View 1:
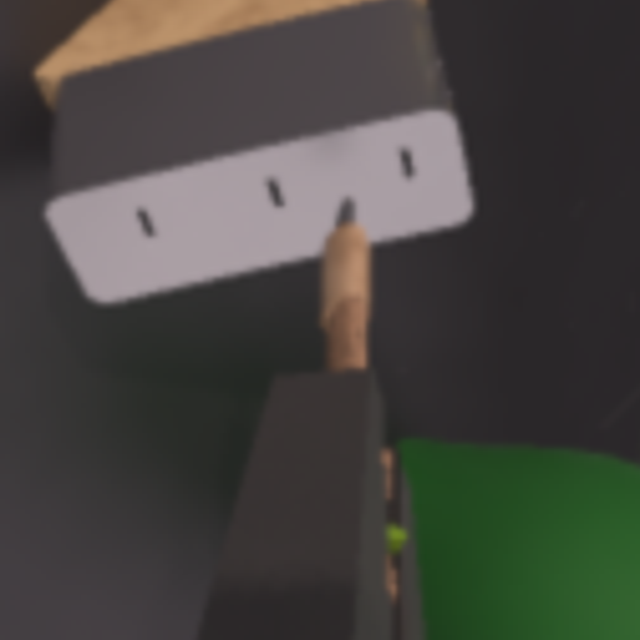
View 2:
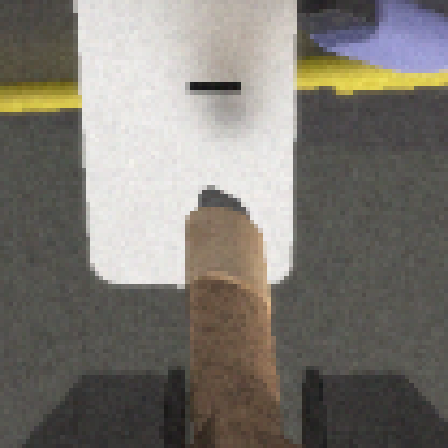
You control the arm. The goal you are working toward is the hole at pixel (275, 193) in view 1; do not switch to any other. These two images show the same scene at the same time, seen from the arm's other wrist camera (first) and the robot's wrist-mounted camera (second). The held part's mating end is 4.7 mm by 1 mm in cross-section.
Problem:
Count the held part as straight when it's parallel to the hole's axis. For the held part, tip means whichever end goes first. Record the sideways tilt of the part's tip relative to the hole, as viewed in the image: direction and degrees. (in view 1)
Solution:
Right, 5°
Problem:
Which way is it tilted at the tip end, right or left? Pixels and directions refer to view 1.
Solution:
right
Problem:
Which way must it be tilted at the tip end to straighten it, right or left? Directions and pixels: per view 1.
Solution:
left
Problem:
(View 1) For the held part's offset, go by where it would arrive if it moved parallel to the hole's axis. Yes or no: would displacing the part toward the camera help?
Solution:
No
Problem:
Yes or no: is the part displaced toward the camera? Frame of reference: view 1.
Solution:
Yes
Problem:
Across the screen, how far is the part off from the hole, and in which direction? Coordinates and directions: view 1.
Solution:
8.0 mm to the right
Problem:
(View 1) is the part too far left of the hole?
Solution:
no
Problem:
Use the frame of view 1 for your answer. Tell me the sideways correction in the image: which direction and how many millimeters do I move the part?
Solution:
Left, 8.0 mm
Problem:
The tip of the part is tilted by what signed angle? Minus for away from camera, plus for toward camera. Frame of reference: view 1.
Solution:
-2°
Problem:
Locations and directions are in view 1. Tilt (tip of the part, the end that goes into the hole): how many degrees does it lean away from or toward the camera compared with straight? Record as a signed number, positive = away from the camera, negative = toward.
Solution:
2°
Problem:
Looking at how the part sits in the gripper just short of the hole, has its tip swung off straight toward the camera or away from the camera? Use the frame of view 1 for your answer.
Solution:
Its tip has swung 2° away from the camera.
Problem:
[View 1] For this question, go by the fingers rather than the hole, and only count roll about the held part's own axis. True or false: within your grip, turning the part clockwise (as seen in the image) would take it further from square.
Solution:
True
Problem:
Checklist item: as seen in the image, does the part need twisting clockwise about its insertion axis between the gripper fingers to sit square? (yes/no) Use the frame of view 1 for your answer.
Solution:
No
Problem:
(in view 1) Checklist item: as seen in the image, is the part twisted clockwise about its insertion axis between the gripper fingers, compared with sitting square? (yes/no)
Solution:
Yes
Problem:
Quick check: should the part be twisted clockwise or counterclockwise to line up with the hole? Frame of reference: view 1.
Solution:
counterclockwise
